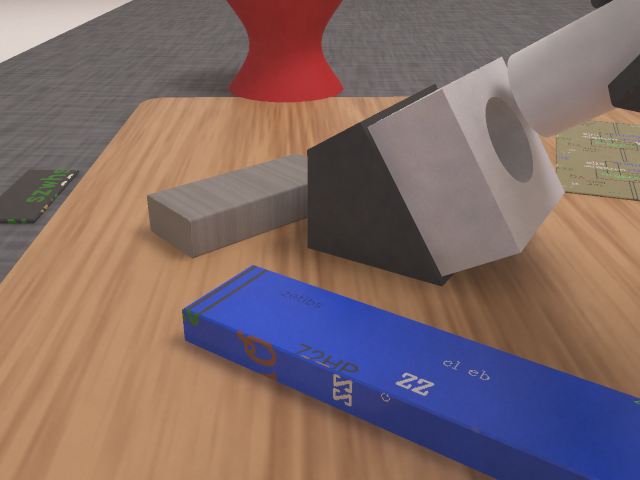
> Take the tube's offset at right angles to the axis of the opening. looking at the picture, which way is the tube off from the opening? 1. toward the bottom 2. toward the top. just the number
2
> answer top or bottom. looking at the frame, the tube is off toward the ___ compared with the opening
top
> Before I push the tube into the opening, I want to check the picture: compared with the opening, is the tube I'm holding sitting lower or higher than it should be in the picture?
higher
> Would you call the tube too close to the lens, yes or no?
No
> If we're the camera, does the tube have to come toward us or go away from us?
toward us
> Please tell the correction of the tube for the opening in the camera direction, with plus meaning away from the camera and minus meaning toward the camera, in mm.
-10.9 mm
